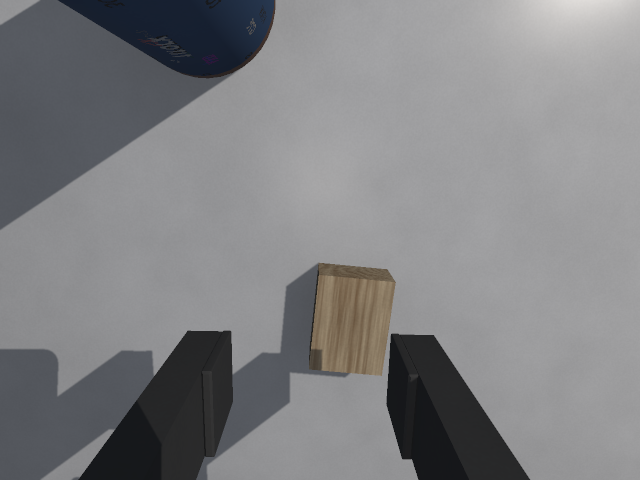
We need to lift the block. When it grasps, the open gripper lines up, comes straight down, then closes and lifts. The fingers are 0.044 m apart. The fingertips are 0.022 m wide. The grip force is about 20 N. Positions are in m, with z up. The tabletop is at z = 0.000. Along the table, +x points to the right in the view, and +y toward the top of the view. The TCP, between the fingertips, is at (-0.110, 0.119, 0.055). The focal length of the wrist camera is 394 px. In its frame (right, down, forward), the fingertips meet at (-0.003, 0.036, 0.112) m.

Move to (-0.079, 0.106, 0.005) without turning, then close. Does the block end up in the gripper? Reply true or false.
false

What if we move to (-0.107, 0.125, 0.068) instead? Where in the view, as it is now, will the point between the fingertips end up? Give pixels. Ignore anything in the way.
(321, 372)

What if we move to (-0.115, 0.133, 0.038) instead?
(293, 299)
